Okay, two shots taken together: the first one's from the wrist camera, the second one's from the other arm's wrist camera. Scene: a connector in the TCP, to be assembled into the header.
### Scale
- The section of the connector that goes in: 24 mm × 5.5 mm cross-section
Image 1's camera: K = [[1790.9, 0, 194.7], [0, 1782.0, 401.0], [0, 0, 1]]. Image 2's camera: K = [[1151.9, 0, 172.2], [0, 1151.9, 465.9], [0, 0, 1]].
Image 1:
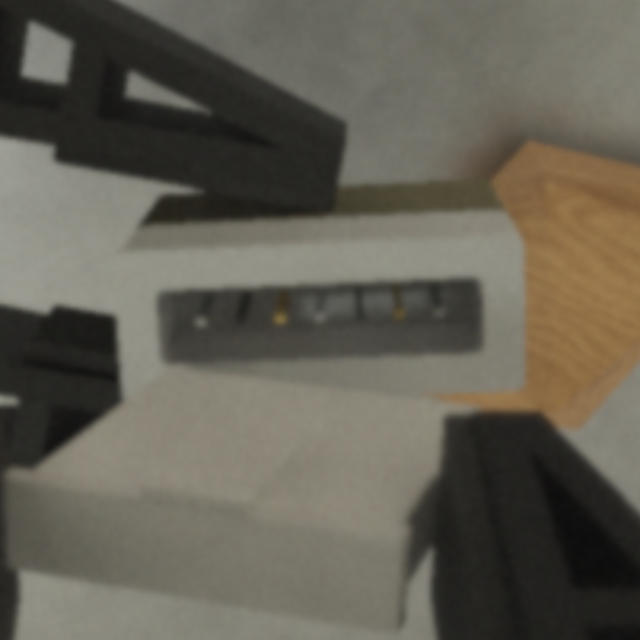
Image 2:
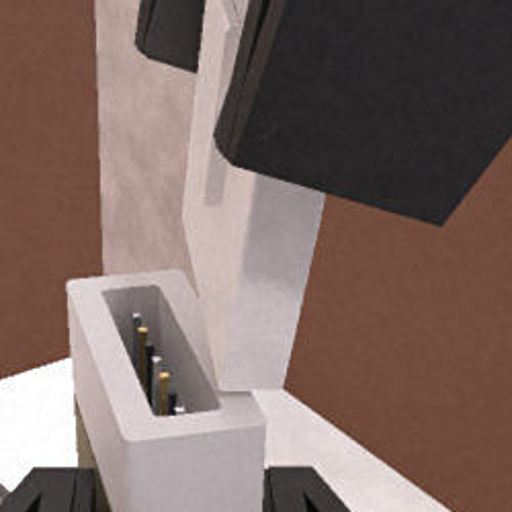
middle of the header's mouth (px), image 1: (319, 321)
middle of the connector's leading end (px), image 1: (319, 420)
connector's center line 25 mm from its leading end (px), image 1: (205, 539)
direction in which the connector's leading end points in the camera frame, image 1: [0.34, -0.28, 0.90]
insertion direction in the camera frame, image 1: [0.08, -0.26, 0.96]
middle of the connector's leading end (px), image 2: (228, 297)
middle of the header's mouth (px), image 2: (156, 344)
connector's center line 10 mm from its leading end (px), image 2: (243, 205)
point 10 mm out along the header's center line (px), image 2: (155, 241)
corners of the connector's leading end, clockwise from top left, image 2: (180, 215), (236, 214), (283, 392), (218, 394)
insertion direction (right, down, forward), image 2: [0.00, 0.82, 0.57]
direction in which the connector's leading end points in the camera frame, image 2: [-0.09, 0.65, 0.75]
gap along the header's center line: 4.0 mm
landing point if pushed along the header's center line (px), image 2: (227, 337)
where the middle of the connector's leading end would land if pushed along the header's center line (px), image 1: (320, 406)
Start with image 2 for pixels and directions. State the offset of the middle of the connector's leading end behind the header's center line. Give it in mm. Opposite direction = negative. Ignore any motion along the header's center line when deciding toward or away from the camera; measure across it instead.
1.5
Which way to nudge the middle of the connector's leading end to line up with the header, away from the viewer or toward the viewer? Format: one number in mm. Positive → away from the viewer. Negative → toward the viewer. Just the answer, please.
-1.5
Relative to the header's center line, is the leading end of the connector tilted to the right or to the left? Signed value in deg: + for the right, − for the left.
-5
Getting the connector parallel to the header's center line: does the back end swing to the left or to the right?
left
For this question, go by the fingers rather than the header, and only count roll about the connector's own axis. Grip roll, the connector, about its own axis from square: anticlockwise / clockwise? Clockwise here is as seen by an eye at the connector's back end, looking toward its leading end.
clockwise
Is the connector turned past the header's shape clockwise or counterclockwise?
clockwise
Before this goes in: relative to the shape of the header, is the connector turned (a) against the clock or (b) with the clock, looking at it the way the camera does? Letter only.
b
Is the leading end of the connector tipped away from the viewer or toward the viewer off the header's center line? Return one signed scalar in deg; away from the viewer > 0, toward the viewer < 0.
14
